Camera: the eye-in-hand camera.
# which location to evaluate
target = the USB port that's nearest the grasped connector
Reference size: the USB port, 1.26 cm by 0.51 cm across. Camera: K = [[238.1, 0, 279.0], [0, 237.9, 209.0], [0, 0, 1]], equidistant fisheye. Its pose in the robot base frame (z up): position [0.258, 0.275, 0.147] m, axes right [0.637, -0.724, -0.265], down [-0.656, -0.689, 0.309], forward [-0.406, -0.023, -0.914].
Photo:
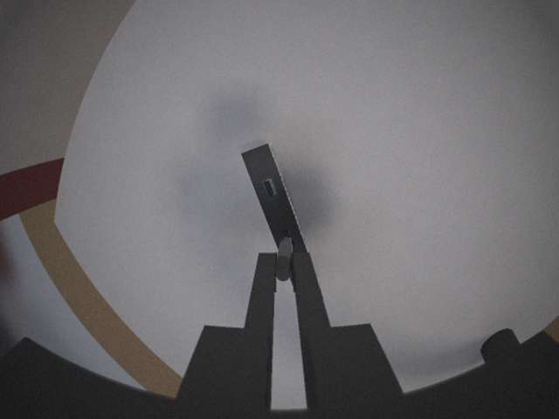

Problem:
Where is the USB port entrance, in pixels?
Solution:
(289, 238)

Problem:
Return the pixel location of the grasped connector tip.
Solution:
(287, 245)

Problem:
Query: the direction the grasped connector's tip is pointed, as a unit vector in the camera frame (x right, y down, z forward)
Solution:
[0.11, -0.22, 0.97]

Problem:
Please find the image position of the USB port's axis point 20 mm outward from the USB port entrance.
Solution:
(290, 249)

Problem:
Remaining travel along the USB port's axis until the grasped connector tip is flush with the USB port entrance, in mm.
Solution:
12.2 mm

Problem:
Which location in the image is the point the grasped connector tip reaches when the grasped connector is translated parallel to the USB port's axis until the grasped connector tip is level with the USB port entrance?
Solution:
(287, 239)

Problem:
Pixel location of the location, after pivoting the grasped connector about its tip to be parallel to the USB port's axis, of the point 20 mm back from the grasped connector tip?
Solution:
(288, 259)

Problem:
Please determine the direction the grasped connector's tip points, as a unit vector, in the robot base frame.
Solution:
[-0.18, 0.05, -0.98]

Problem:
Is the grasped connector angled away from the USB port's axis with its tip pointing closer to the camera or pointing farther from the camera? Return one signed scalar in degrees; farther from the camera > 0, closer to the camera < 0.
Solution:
1

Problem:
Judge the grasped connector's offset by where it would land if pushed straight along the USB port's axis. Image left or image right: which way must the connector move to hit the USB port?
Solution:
Image right

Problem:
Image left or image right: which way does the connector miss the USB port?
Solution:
Image left

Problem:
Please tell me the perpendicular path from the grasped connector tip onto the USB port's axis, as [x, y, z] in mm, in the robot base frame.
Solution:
[1.4, -0.5, -0.4]

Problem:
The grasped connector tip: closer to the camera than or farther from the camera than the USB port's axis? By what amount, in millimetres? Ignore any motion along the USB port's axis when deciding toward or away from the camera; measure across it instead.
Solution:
0.6 mm farther

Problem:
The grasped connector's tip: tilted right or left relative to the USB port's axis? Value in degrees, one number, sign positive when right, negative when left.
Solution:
6

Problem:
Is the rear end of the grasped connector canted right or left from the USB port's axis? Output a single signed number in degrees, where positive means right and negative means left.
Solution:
-6

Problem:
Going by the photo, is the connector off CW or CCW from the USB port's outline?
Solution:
It's off 20° CW.

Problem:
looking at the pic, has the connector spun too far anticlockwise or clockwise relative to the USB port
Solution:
clockwise
